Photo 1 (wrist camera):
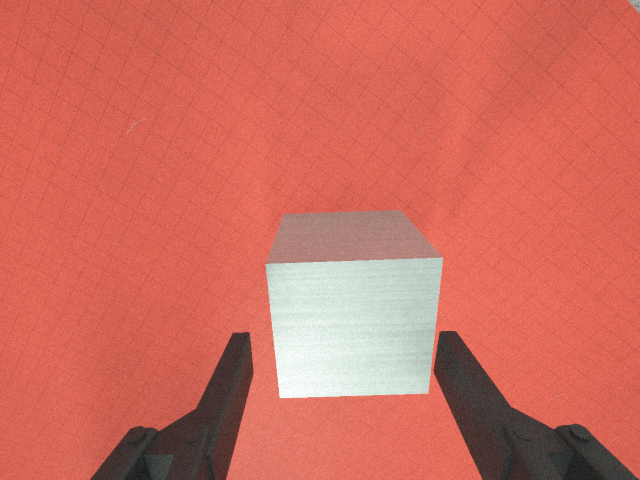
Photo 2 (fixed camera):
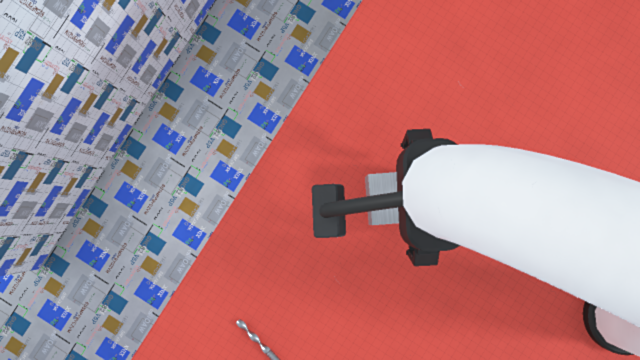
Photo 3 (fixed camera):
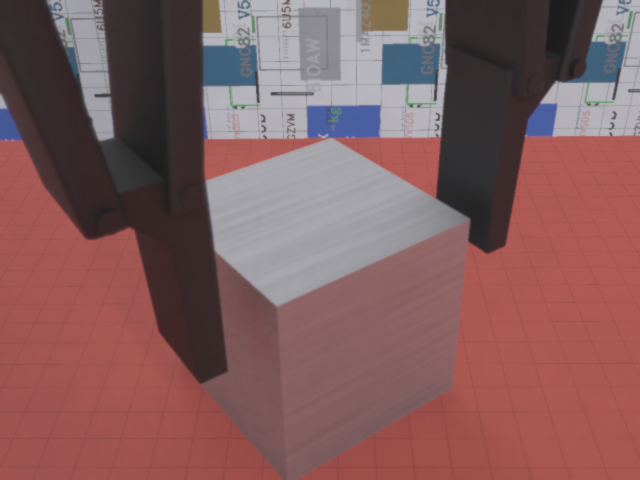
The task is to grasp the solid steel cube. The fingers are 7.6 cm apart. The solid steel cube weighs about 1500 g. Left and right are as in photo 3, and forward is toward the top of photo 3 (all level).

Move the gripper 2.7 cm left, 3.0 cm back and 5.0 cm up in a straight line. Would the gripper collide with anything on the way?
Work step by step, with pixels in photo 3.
Path of the gripper's tip: (344, 285) to (196, 167)
Height above the table: 4.5 cm to 9.5 cm
After 1.0 cm, a finger hits the solid steel cube at (468, 233).
Answer: Yes
